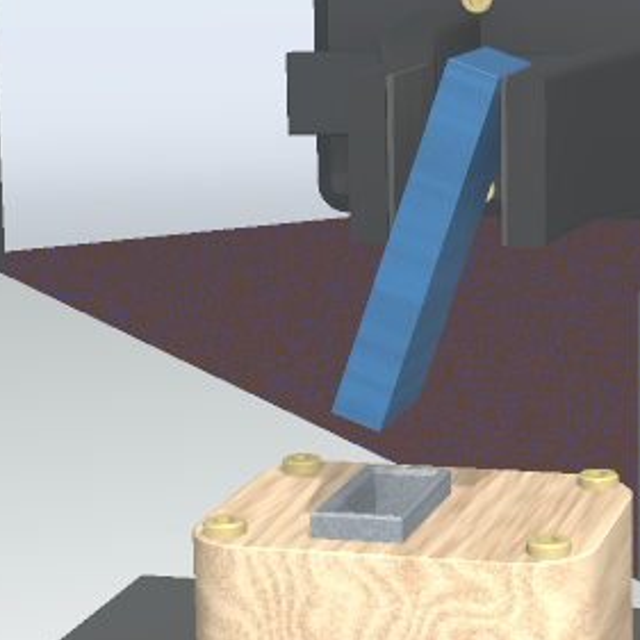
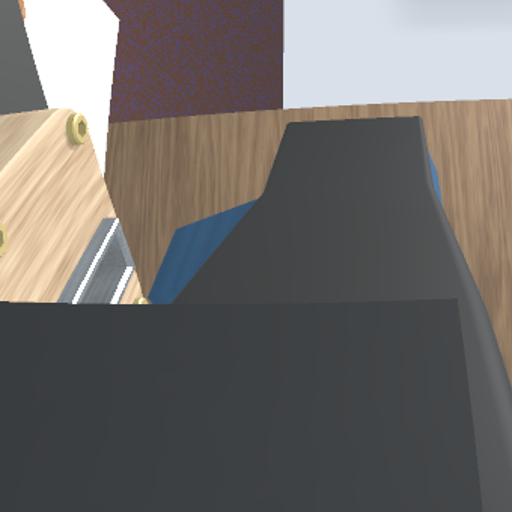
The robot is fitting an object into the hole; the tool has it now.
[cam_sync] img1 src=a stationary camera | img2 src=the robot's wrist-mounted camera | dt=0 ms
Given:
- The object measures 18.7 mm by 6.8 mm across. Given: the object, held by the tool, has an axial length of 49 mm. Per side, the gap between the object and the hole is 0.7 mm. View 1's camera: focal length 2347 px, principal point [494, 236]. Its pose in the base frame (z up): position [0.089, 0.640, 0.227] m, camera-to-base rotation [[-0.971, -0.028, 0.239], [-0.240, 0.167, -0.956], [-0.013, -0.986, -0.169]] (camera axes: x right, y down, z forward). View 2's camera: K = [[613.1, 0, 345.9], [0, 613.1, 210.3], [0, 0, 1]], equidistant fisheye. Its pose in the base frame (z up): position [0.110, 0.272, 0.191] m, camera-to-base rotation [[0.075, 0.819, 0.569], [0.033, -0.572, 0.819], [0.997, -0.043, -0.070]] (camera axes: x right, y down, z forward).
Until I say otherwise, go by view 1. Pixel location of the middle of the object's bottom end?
[375, 406]
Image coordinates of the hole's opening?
[382, 489]
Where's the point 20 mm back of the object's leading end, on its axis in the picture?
[422, 267]
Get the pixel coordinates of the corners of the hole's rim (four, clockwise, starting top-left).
[329, 508], [374, 468], [432, 471], [391, 512]
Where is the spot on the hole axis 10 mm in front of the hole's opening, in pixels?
[381, 417]
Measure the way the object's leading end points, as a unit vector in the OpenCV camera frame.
[-0.31, 0.92, 0.23]
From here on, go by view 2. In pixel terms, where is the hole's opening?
[108, 284]
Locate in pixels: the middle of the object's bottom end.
[171, 275]
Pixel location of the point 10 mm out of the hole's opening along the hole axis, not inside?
[158, 284]
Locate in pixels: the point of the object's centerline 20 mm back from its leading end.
[269, 242]
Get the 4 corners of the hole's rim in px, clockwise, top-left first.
[118, 232], [130, 266], [97, 340], [81, 306]
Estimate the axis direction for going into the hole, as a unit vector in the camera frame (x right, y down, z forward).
[-1.00, 0.04, 0.07]
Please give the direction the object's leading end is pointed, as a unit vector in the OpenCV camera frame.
[-0.91, 0.31, 0.26]
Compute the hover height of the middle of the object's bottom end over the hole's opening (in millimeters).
12.0
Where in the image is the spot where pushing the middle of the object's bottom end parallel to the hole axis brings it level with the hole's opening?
[111, 276]
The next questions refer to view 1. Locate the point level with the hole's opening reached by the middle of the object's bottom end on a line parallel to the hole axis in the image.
[377, 494]
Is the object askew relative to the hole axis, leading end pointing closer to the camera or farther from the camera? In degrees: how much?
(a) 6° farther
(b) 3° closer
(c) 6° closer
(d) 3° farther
a
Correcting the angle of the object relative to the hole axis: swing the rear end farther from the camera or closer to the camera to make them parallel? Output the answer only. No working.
farther
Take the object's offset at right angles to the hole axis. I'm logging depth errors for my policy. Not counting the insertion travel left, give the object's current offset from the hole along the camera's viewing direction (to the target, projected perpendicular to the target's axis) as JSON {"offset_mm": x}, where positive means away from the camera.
{"offset_mm": -2.2}
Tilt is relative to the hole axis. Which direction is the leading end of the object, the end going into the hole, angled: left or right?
left
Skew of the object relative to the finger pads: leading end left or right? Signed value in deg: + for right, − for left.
-20
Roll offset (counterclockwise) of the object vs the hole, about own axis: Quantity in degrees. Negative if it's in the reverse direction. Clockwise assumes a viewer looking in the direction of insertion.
0
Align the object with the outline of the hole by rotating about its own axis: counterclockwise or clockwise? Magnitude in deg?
0°
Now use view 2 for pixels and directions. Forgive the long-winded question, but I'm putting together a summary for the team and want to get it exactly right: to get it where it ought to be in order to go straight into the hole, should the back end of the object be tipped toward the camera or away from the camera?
Away
